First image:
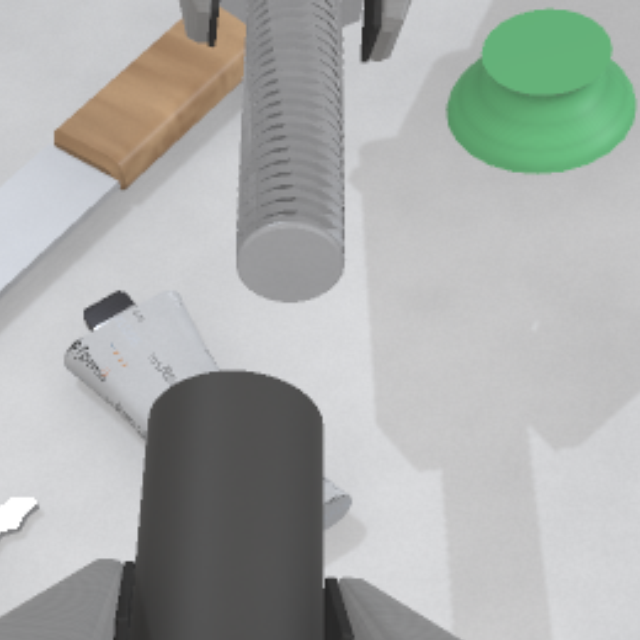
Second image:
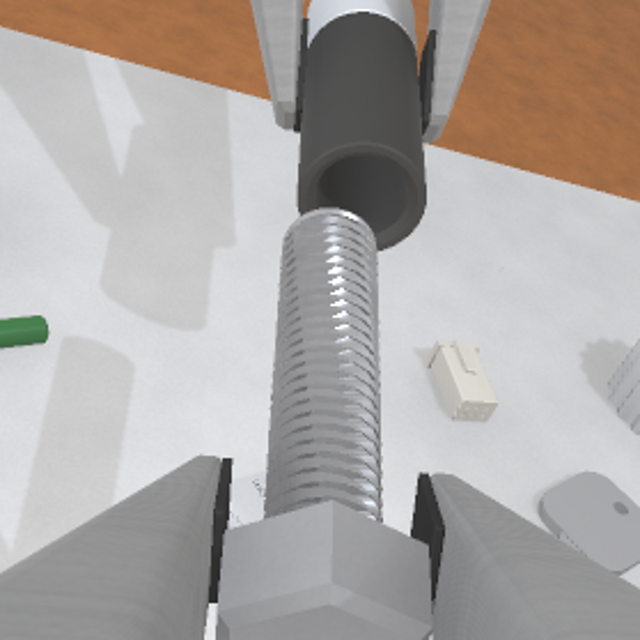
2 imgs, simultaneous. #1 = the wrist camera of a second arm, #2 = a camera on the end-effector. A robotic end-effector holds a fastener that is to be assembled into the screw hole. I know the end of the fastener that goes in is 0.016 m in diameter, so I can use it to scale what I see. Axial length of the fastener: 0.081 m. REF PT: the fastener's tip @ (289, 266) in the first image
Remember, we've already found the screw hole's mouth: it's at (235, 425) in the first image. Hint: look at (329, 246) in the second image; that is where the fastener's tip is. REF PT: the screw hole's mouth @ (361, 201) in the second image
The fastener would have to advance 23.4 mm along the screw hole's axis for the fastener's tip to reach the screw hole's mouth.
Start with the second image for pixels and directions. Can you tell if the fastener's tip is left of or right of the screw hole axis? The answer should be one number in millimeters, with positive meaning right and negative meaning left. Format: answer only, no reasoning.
-5.5

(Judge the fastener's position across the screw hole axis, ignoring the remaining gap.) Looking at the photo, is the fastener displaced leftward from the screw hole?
Yes

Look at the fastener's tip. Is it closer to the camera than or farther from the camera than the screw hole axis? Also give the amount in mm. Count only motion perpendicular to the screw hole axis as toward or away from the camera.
7.6 mm closer

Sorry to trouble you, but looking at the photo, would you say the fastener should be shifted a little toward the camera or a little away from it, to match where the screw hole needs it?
away

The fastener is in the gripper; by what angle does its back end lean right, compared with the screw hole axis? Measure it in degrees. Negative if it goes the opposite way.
0
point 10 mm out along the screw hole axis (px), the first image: (238, 368)
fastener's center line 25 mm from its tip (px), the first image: (291, 145)
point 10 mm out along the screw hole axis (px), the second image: (361, 234)
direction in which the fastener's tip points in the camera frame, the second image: [0.03, -0.77, 0.64]
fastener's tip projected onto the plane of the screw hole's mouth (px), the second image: (331, 165)
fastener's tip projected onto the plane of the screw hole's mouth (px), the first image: (287, 397)

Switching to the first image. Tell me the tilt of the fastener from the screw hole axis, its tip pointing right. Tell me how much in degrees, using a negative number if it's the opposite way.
0
